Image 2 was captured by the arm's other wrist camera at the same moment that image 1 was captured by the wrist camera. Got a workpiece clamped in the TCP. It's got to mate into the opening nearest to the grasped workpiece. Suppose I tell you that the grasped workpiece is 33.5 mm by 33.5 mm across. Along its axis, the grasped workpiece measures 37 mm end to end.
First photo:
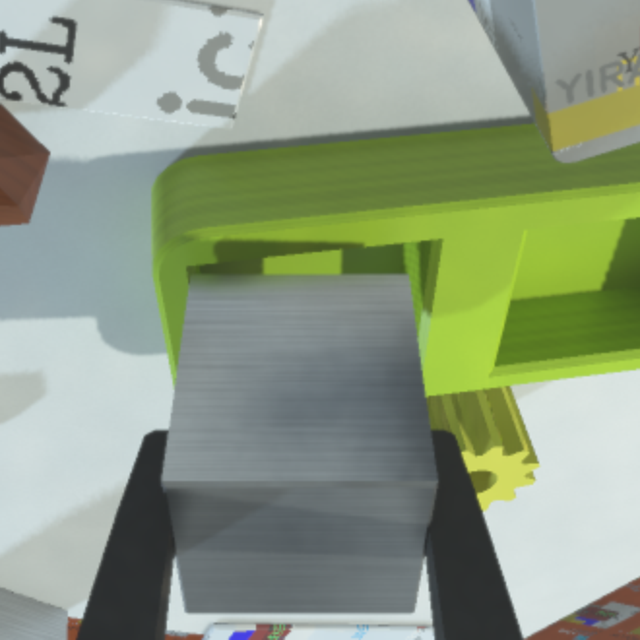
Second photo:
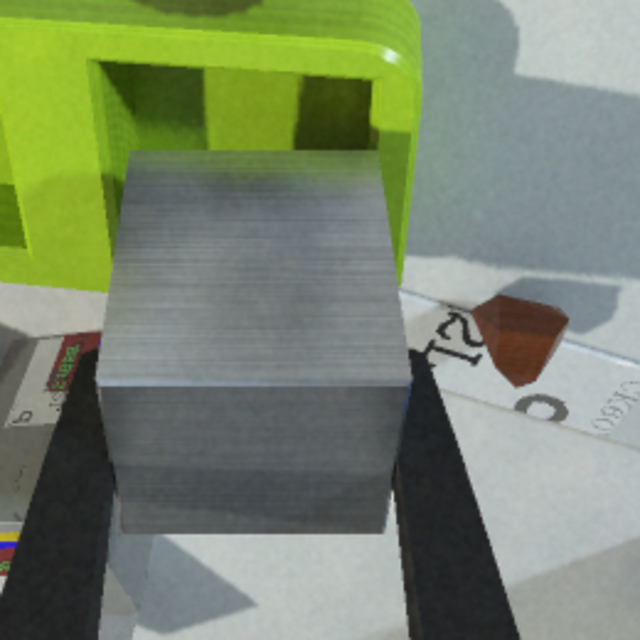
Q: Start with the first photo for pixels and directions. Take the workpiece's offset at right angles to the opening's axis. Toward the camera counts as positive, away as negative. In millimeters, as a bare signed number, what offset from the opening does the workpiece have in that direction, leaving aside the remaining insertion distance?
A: 5

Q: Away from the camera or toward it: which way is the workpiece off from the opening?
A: toward

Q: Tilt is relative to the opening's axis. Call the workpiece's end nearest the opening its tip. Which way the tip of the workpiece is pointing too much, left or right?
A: It points too much to the right.

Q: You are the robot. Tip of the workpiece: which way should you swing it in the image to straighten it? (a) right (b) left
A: b

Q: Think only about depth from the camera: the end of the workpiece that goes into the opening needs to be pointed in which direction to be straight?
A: Toward the camera

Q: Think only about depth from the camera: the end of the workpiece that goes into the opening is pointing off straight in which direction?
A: Away from the camera

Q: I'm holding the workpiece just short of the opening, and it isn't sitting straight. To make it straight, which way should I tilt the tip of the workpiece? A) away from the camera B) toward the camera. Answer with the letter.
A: B

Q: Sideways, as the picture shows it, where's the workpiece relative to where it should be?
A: Too far left
